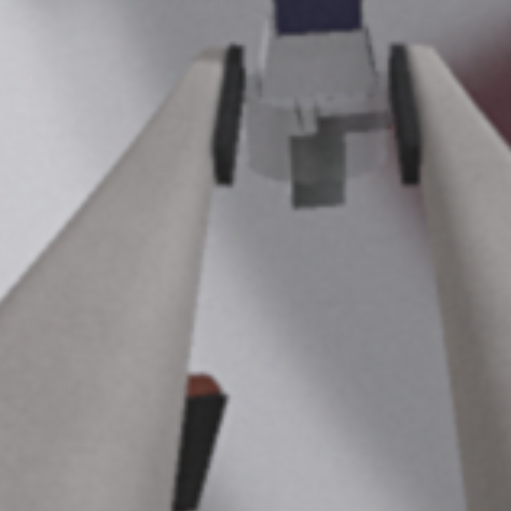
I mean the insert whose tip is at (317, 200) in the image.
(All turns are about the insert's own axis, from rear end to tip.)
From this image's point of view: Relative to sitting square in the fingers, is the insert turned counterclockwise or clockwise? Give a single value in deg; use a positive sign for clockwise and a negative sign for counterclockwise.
-7
